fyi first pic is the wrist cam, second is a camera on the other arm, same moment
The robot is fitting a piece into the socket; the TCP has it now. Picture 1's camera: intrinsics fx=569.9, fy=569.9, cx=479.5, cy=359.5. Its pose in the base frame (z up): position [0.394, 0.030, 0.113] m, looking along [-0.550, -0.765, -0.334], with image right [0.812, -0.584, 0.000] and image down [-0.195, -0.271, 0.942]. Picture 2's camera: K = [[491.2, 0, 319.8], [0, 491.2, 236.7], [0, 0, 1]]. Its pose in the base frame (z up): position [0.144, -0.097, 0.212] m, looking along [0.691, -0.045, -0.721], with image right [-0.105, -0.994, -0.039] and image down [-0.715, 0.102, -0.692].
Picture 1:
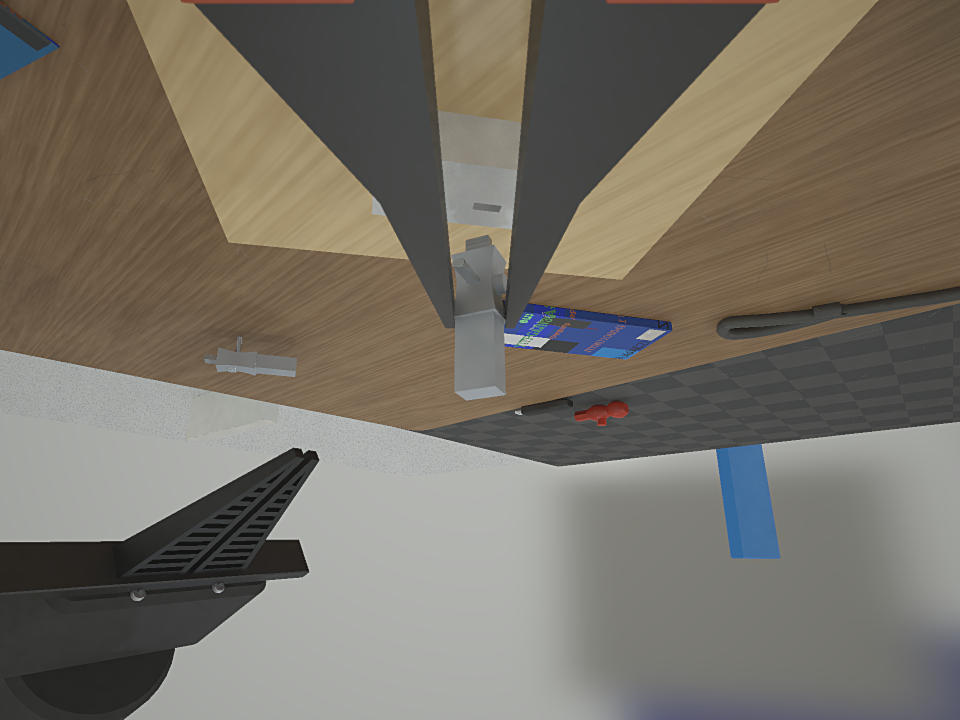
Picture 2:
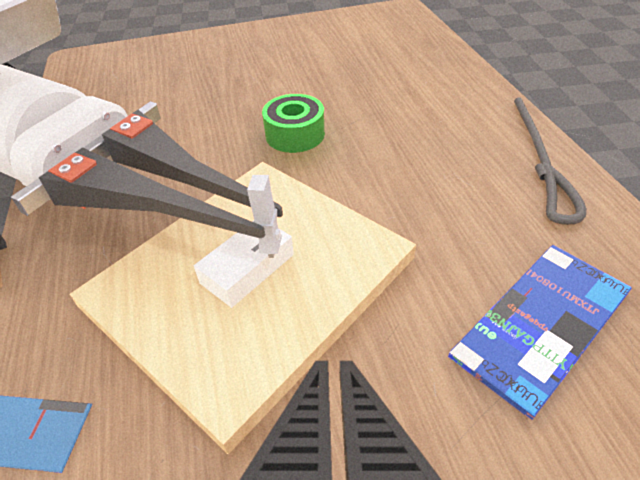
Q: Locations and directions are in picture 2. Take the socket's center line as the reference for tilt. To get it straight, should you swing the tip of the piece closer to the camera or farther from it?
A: farther

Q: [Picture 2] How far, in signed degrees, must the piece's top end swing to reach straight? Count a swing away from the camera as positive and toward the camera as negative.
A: -2.1°

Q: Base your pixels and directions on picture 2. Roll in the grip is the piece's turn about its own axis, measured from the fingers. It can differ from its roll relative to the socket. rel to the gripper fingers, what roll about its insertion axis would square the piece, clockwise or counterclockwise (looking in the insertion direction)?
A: clockwise

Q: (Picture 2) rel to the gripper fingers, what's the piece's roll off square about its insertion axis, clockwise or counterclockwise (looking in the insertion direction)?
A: counterclockwise

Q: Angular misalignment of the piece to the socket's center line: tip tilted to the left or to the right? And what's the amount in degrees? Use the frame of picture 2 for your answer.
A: right, 1.6 degrees

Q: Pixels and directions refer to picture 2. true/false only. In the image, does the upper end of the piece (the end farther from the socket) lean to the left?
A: true

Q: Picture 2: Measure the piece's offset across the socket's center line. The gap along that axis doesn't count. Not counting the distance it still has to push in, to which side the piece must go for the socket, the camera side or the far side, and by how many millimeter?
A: To the far side, 8.9 mm.

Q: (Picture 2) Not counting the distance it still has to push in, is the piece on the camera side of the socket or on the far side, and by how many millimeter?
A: On the camera side, 8.9 mm.

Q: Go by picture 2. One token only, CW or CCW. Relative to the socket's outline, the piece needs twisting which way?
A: CW

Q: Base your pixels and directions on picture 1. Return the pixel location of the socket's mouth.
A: (486, 207)

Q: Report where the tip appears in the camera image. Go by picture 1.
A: (478, 239)

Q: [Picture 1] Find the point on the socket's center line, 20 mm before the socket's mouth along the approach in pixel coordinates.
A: (487, 275)

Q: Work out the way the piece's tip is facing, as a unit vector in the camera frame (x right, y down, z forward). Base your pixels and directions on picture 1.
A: [-0.01, -0.93, 0.38]

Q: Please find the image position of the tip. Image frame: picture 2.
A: (272, 253)

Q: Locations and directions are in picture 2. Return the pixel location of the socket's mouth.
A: (257, 246)

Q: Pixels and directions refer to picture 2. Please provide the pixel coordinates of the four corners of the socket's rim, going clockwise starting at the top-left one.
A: (250, 249), (260, 241), (264, 244), (254, 252)

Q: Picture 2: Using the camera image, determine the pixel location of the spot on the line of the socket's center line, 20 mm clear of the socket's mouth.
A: (252, 219)

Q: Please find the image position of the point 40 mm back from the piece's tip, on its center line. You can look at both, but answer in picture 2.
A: (260, 191)

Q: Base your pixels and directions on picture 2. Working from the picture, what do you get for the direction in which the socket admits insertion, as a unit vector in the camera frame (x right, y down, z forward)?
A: [0.04, 0.69, 0.72]

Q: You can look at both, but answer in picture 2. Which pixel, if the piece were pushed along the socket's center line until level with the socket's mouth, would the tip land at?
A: (273, 257)

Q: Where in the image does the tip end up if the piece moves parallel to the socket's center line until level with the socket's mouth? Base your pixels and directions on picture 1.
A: (478, 230)

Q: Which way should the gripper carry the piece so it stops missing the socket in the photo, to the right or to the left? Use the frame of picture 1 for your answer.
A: It should carry it to the right.

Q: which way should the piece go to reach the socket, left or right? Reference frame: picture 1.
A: right
